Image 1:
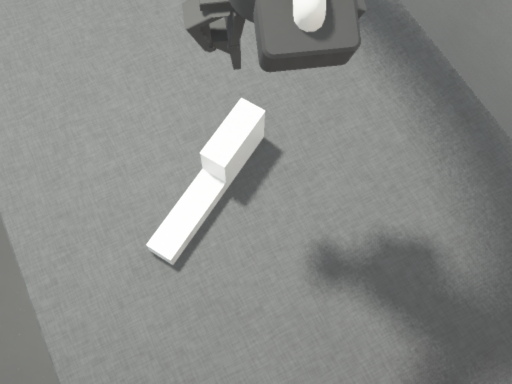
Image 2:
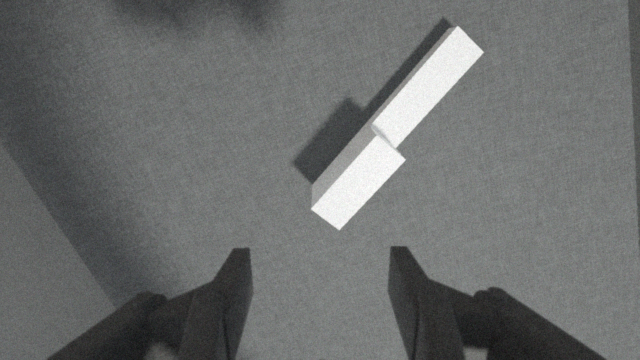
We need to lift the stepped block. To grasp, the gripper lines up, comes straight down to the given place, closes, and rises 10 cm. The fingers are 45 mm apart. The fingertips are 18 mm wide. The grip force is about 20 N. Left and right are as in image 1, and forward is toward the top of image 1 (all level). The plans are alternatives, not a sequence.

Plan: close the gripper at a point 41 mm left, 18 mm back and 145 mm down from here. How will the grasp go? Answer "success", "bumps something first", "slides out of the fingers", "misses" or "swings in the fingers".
slides out of the fingers

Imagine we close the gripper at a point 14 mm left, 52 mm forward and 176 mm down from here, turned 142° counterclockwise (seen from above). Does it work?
Yes.

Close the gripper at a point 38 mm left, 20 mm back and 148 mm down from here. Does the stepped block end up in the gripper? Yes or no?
No

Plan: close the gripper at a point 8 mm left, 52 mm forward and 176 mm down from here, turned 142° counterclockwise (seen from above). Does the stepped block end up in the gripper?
Yes.

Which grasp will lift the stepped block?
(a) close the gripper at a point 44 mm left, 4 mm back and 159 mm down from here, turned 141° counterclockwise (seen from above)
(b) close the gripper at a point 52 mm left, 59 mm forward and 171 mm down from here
(a)

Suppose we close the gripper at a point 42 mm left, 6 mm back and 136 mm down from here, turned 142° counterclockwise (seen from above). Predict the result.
The fingers miss it, and close on air.
